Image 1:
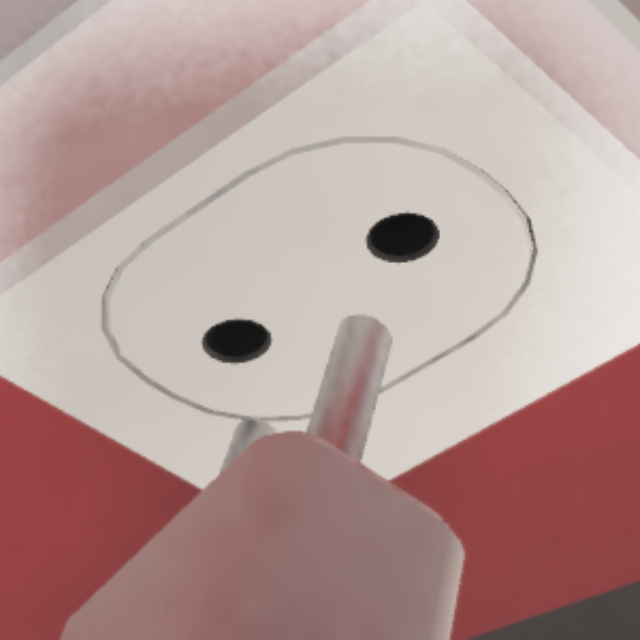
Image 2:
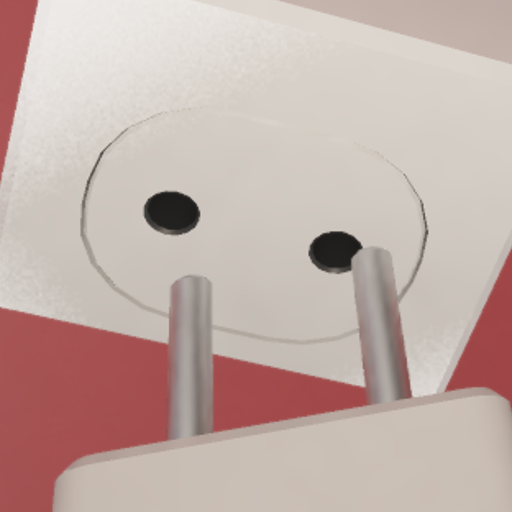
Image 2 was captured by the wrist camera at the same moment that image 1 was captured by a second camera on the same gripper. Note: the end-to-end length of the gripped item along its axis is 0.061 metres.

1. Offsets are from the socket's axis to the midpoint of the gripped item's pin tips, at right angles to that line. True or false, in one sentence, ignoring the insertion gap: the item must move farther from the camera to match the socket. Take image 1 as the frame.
False, it must not move farther from the camera.
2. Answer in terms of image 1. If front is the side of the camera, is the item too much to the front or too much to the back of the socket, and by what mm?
Too much to the back, 3.6 mm.
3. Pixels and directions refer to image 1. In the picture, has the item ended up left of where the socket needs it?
Yes
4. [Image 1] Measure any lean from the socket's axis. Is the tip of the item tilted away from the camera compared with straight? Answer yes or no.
yes
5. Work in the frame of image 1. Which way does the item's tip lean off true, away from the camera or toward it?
Away
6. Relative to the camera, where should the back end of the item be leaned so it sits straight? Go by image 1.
Away from the camera
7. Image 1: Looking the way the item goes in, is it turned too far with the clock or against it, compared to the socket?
Against it
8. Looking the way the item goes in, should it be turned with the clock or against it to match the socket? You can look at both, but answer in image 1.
With it
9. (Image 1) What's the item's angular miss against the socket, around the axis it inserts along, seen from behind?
21 degrees counterclockwise
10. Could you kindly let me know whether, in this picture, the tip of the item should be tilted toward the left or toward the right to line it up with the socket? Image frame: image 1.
The tip should be tilted toward the left.
